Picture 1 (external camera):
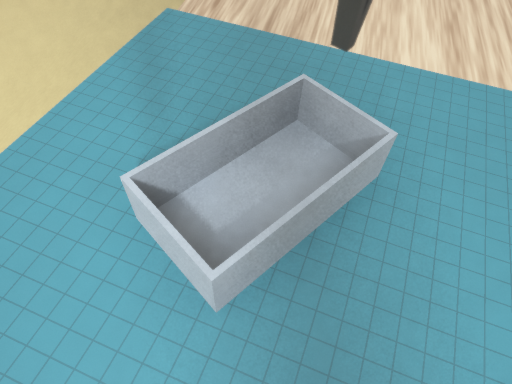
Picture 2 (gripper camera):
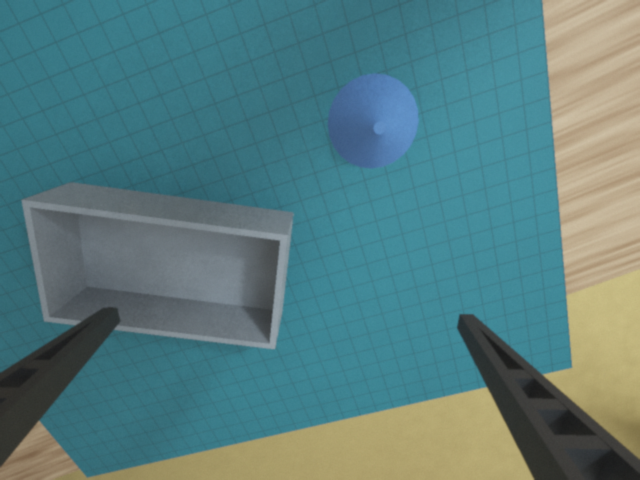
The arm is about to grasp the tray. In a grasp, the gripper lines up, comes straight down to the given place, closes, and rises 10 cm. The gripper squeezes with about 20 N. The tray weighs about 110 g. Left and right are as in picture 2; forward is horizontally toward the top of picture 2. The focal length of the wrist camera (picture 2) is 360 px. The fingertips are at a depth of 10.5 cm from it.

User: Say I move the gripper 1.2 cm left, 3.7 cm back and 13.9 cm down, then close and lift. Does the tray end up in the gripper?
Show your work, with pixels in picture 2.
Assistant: Open fingertips: [219, 245] and [363, 247]
Their height above the table: 1.8 cm
Way in: clear.
The fingers overlap it by 2.6 cm from their tips.
Width at the pads: 0.4 cm
Once gripped, the pads press on it head-on.
Weight: about 110 g
Center of mass: [175, 261], 8.0 cm horizontally from the middle of where it's gripped
The pads can hold that.
Answer: Yes.
